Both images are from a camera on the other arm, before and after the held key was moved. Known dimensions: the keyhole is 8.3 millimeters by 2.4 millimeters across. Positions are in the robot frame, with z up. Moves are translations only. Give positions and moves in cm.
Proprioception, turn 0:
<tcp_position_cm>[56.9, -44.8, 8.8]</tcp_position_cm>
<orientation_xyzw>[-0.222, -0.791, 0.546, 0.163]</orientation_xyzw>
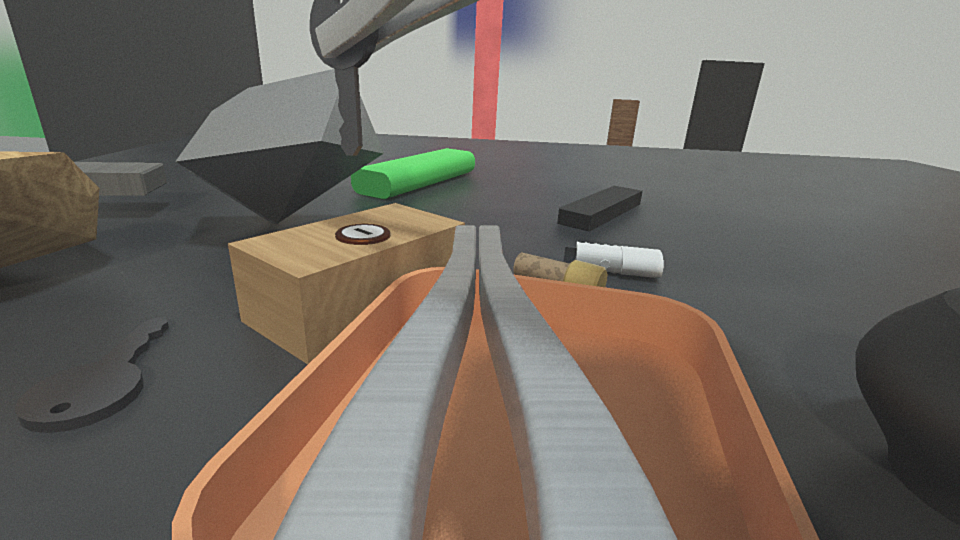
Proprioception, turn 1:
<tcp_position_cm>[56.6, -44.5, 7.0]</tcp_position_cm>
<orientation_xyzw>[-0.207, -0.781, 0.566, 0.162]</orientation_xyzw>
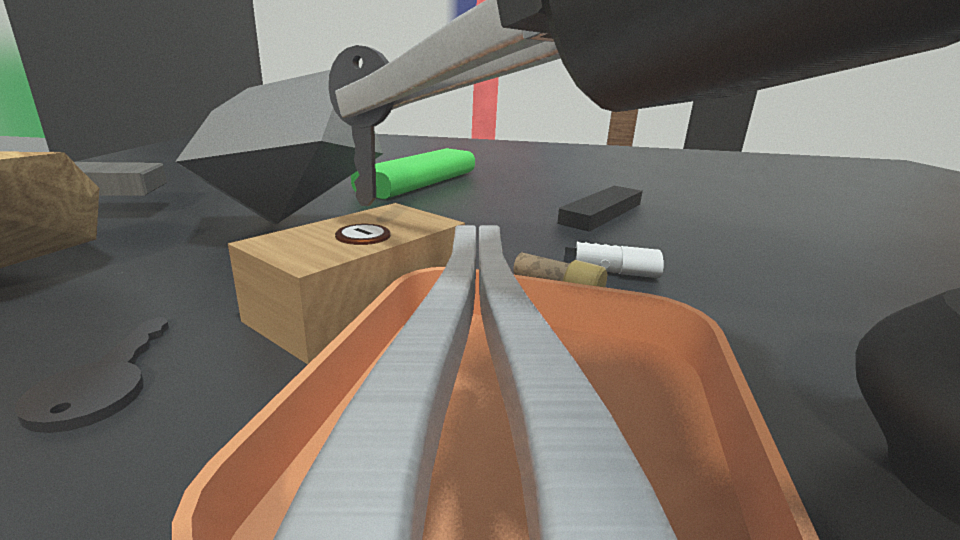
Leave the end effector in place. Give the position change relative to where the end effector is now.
[0.0, 0.0, 0.0]
